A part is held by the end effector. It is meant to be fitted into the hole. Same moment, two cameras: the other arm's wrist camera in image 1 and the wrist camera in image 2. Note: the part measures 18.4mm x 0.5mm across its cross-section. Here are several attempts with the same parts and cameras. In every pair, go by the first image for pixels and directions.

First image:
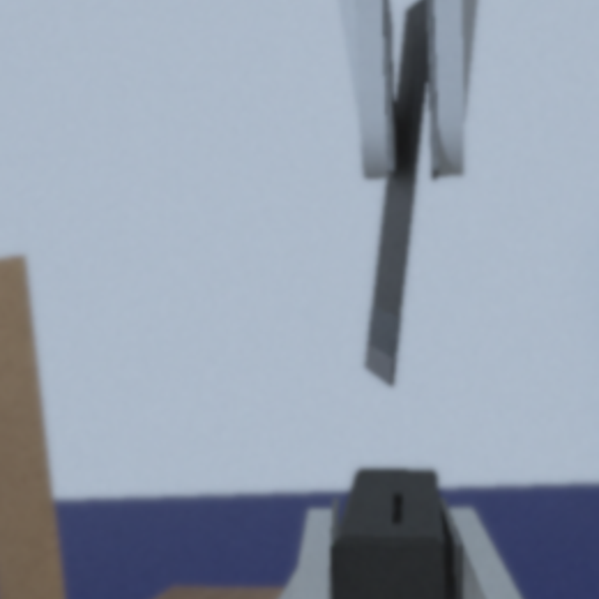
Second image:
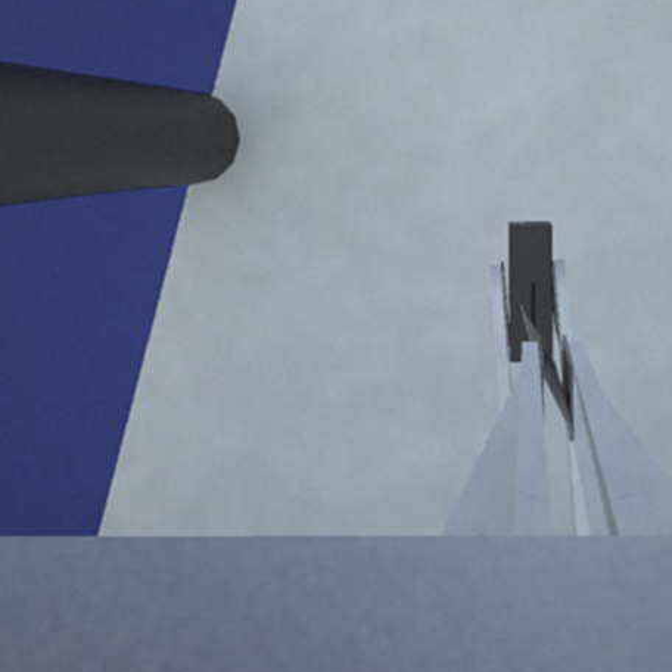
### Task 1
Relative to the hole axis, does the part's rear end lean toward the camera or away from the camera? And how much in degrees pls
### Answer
1° toward
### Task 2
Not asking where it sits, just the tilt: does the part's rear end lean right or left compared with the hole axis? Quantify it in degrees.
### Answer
7° right
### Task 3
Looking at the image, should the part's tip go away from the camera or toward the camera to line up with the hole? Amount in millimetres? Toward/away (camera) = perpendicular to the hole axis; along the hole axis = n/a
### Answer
1 mm away
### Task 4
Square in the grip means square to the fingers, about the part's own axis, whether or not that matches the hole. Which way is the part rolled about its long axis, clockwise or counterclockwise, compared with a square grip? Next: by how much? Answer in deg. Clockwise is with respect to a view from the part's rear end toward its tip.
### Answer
15° counterclockwise
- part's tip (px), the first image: (378, 377)
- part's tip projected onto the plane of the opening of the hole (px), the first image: (379, 508)

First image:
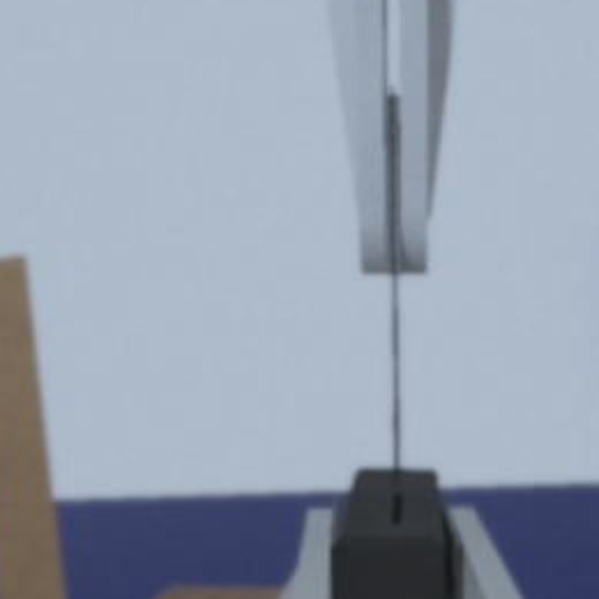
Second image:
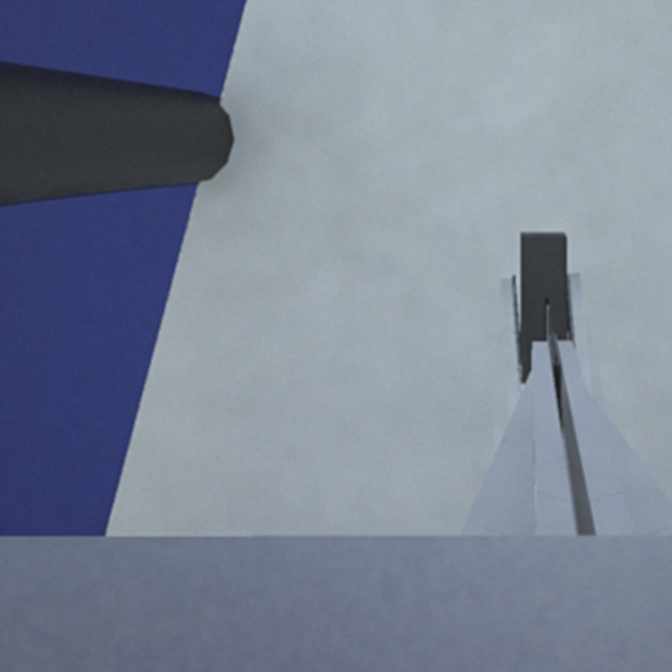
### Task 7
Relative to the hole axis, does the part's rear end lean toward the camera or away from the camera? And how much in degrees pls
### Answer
0°
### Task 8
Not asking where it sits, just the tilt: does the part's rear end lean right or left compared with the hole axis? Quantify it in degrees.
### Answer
0°
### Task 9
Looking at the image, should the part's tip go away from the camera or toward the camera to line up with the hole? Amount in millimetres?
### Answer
0 mm
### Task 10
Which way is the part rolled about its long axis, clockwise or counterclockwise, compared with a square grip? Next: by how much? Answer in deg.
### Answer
0°
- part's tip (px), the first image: (397, 473)
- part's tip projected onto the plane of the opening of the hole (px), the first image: (397, 506)

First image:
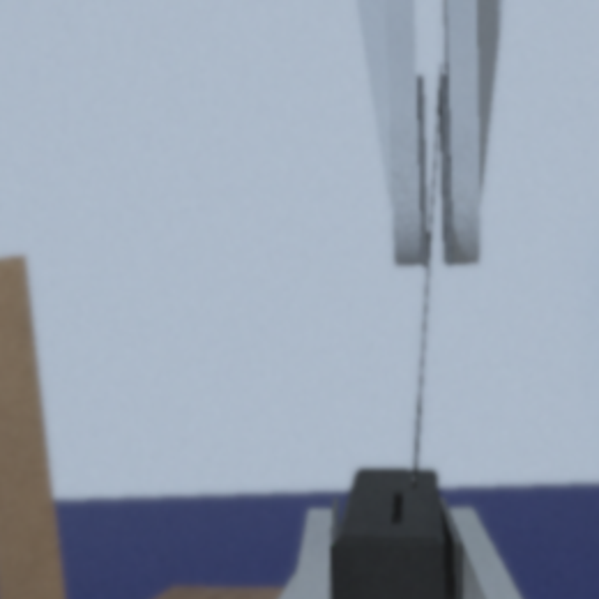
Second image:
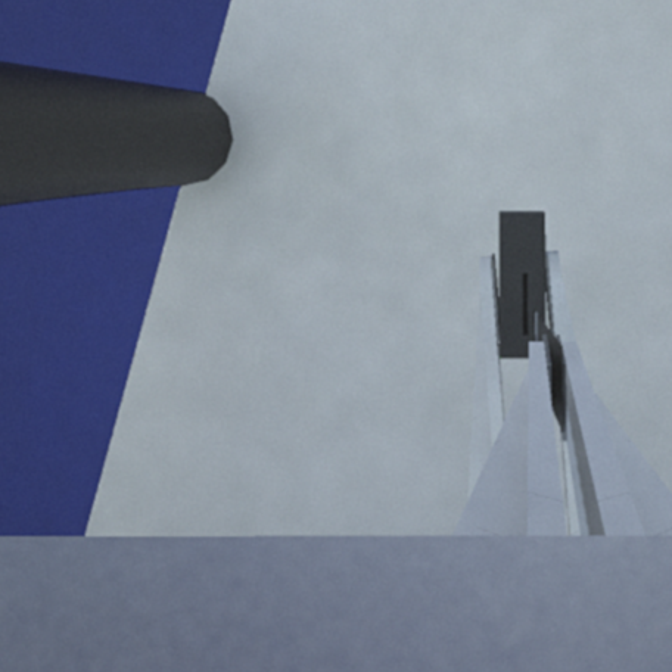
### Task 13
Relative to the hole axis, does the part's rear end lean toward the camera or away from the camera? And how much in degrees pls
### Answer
3° away
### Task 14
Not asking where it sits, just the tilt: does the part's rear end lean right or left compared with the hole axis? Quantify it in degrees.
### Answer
4° right
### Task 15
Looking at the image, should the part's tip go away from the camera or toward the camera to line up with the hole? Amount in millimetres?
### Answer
10 mm away
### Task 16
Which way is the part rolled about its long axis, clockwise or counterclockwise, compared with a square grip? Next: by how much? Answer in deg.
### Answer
0°
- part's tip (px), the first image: (414, 478)
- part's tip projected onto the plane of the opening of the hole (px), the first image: (415, 524)
